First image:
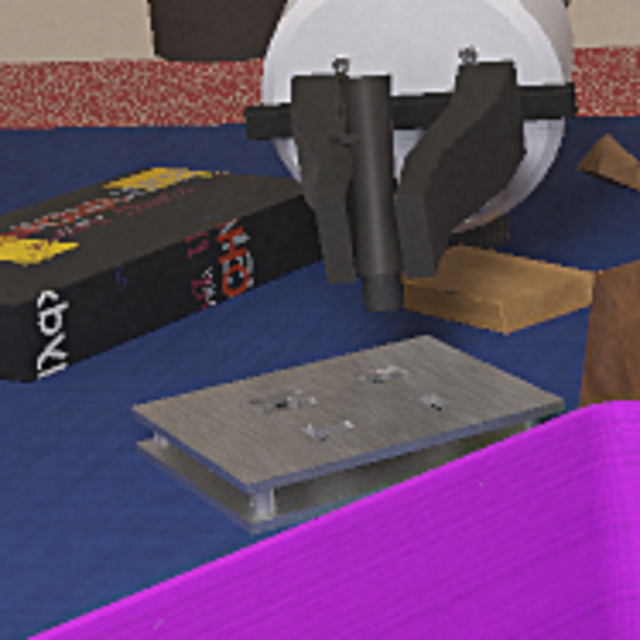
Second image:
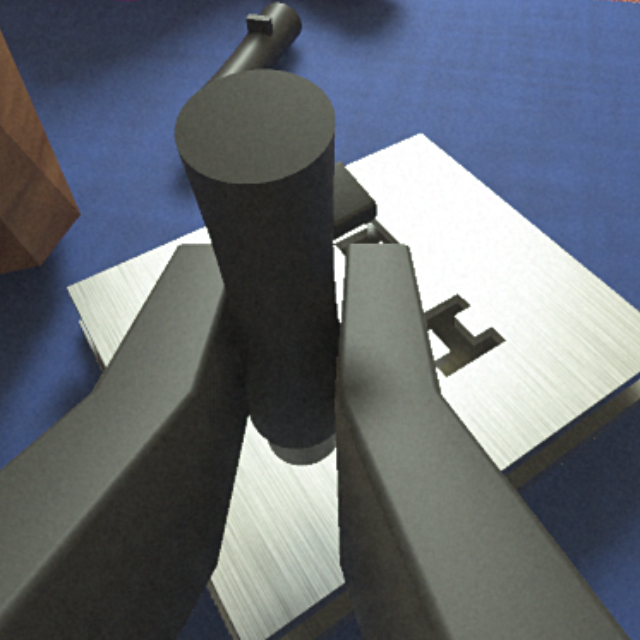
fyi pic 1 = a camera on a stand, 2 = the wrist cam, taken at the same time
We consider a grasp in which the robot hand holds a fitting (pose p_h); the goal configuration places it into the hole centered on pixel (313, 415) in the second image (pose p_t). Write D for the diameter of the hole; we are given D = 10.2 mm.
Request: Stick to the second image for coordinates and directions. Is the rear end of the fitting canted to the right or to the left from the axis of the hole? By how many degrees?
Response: 1.1° left
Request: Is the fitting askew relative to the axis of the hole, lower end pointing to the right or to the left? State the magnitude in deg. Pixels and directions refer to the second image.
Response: 1.1° right
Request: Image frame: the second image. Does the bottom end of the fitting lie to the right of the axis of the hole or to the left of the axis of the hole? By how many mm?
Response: 1.4 mm left
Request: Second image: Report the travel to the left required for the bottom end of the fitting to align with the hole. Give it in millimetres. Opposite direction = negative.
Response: -1.4
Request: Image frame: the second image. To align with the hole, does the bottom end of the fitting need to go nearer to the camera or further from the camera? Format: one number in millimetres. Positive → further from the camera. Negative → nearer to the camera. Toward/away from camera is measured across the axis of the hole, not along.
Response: 11.0
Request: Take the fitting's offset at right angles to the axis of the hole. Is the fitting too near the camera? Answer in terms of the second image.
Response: Yes
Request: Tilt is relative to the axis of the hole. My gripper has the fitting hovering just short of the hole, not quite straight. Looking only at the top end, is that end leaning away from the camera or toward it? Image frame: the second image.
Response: Toward the camera.
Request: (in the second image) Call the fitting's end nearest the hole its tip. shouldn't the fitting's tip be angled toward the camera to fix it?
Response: yes
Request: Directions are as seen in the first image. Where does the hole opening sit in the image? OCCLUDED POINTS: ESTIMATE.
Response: [385, 375]
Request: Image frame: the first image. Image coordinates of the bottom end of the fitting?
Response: [384, 308]
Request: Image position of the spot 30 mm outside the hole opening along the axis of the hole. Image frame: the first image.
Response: [372, 255]
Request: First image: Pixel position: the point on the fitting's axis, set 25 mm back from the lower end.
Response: [376, 205]
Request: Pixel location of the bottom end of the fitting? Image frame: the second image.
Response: [304, 428]
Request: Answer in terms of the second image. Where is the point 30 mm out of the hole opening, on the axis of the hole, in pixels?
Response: [299, 276]
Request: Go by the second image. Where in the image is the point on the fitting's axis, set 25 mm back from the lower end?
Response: [288, 328]
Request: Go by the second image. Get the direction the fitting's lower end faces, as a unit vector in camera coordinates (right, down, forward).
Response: [0.00, 0.70, 0.71]
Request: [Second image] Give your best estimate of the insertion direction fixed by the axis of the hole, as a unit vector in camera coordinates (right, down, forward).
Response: [0.01, 0.81, 0.59]
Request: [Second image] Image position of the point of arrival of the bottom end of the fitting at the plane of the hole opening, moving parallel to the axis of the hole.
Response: [311, 485]
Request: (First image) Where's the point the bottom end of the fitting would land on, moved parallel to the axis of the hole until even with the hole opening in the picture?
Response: [390, 361]
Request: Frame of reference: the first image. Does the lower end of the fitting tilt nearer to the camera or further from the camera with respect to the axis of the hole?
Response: Nearer
